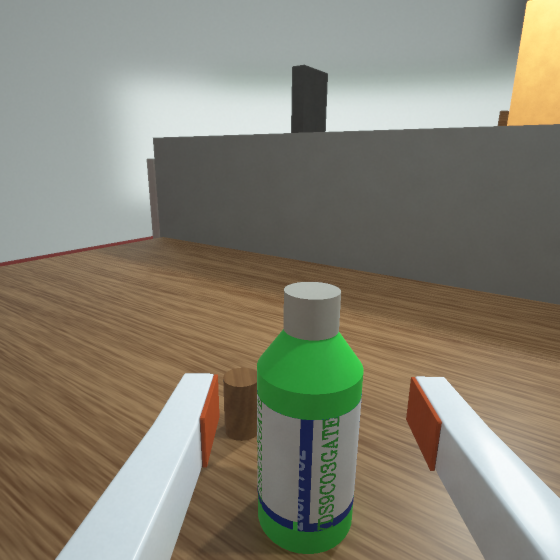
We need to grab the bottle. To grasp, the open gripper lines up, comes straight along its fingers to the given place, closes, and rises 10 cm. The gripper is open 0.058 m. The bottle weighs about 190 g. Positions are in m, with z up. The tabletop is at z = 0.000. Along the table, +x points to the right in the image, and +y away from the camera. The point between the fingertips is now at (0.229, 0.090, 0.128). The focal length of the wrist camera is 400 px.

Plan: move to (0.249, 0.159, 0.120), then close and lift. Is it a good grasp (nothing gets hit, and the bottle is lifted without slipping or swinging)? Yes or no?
No

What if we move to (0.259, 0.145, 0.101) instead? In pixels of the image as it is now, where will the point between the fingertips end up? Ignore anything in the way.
(367, 382)

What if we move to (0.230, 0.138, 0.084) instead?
(302, 421)
